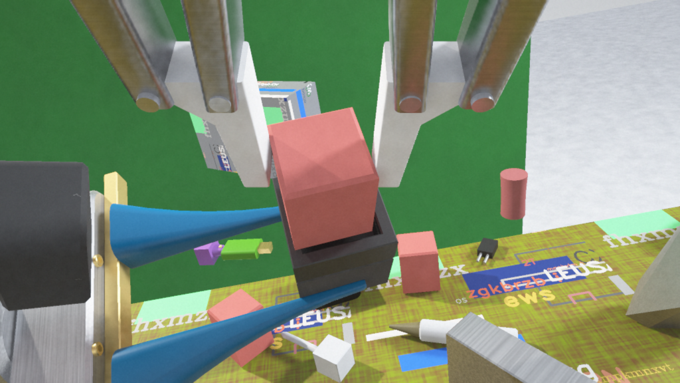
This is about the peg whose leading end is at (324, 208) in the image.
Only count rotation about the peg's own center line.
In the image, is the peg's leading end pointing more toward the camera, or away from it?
away
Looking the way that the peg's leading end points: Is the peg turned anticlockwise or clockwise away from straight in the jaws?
anticlockwise
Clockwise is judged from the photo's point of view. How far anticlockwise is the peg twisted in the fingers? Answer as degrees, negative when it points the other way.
15
